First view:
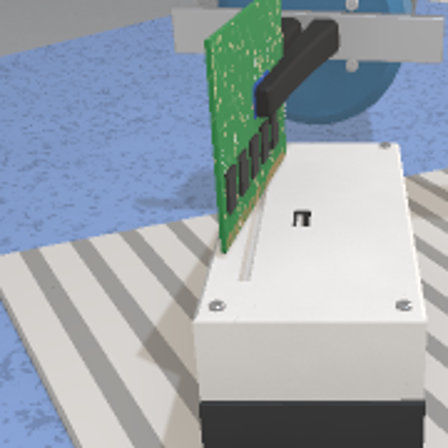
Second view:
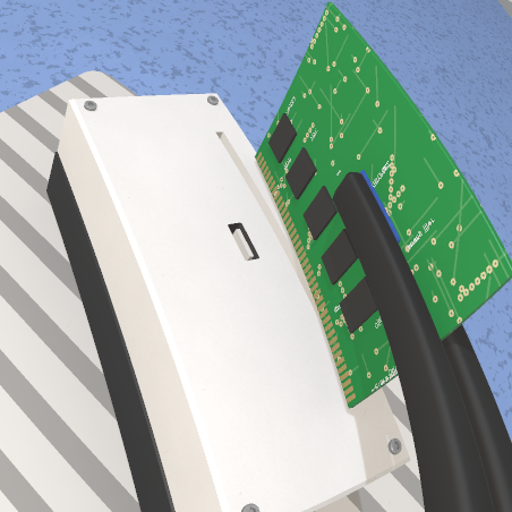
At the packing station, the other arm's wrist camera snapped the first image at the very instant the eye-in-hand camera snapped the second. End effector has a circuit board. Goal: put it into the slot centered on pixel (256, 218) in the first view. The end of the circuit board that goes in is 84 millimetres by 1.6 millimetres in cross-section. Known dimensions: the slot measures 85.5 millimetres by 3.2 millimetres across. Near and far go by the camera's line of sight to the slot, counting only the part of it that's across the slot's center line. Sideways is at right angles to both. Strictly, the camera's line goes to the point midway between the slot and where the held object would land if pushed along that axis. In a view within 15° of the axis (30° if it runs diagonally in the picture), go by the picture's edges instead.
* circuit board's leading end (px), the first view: (257, 198)
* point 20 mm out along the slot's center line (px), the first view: (253, 155)
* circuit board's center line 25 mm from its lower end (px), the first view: (253, 120)
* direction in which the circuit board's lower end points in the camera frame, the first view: [-0.01, 0.86, 0.51]
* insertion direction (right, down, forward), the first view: [-0.01, 0.86, 0.51]
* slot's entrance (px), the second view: (280, 234)
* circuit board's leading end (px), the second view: (303, 267)
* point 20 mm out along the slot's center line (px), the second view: (311, 188)
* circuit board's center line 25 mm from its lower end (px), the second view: (349, 208)
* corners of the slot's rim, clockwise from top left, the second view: (216, 133), (223, 132), (347, 362), (339, 365)
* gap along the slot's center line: 1.6 mm
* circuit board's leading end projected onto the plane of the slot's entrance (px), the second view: (300, 270)
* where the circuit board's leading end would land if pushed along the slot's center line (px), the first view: (257, 203)

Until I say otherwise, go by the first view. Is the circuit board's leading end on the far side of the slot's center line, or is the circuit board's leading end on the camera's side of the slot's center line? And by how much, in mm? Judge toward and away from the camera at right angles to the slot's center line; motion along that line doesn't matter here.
12.6 mm to the far side

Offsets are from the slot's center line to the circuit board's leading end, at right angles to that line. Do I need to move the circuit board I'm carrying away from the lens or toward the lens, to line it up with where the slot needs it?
I need to move it toward the lens.

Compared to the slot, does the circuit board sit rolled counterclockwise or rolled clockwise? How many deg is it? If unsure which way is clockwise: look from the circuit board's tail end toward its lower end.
8° clockwise

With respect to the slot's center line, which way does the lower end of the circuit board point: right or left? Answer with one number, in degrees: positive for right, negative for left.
0
